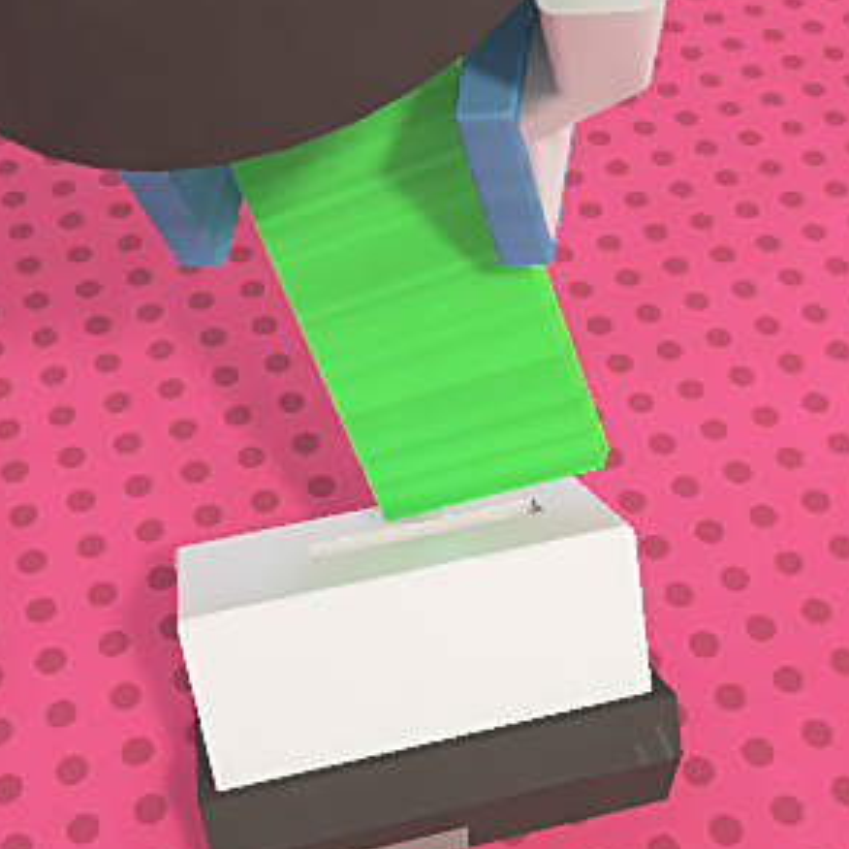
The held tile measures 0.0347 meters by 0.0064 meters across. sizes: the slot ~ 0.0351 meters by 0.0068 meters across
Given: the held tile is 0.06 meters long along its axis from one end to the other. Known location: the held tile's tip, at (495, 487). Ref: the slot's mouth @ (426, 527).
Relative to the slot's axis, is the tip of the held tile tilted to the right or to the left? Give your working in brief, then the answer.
Tip at (495, 487)
50 mm back along its center line: (365, 159)
If it were straight, that would be at (444, 135)
The difference has a component of 81.5 px to the left
At about 7.44 px/mm, that's 81.5 / 7.44 = 11.0 mm
Its tail end leans asin(11.0 / 50) = 13° that way, so its tip points to the right
Answer: right

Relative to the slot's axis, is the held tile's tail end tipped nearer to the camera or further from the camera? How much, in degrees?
4 degrees nearer

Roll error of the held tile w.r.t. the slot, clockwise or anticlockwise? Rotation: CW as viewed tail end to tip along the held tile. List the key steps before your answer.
Across its tip, its midline runs from (392, 513) to (606, 458)
Matched to the slot, that would run from (388, 534) to (601, 439)
So it's rolled about 28° clockwise
Answer: clockwise

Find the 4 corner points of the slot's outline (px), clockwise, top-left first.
(309, 545), (532, 498), (543, 510), (314, 558)

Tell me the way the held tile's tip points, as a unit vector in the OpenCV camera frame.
[0.36, 0.84, 0.39]

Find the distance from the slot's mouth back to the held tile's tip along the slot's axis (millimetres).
5.1

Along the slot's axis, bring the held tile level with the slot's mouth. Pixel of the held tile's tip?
(500, 519)

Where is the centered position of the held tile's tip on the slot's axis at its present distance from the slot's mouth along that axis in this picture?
(420, 495)
